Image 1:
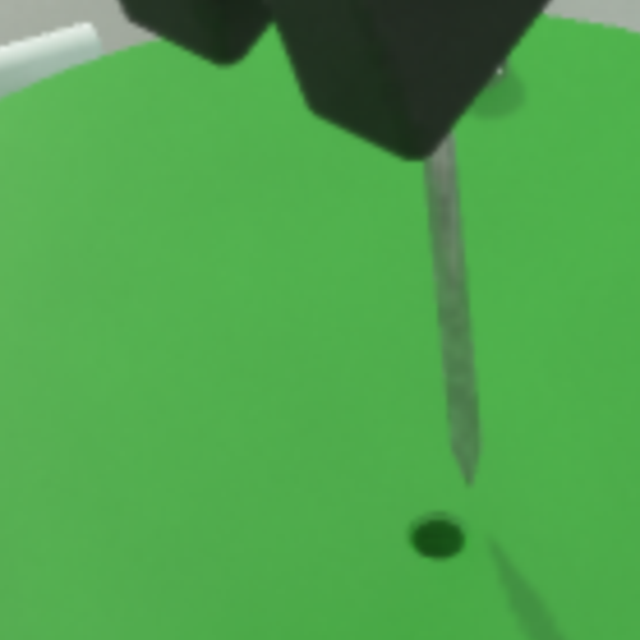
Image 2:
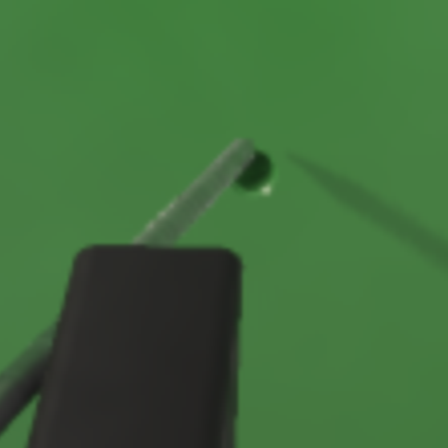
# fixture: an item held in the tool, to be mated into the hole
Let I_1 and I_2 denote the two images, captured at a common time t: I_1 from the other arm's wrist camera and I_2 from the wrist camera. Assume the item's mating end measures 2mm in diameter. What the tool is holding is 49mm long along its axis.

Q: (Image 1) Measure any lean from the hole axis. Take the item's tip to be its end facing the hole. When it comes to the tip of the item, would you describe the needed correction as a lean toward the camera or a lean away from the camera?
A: Away
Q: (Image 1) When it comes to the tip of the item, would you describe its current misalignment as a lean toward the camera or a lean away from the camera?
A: Toward
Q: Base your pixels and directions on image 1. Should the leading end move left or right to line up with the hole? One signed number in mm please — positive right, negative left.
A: -2
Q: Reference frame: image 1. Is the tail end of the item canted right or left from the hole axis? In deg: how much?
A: Left, 5°
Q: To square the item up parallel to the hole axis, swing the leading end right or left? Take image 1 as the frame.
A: Left
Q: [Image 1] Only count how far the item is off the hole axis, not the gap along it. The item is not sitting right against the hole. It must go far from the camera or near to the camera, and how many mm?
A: Near to the camera, by 3 mm.
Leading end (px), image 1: [470, 486]
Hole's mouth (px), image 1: [438, 535]
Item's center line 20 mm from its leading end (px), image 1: [443, 198]
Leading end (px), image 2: [252, 140]
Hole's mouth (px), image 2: [252, 173]
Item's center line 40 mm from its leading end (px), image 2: [32, 370]
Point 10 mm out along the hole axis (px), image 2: [244, 235]
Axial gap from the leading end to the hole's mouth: 1 mm
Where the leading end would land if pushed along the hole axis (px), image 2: [253, 132]
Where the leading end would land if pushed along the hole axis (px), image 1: [469, 502]
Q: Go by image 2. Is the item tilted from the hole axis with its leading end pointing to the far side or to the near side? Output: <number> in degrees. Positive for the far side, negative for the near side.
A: 7
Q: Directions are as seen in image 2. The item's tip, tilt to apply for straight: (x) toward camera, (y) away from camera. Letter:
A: x
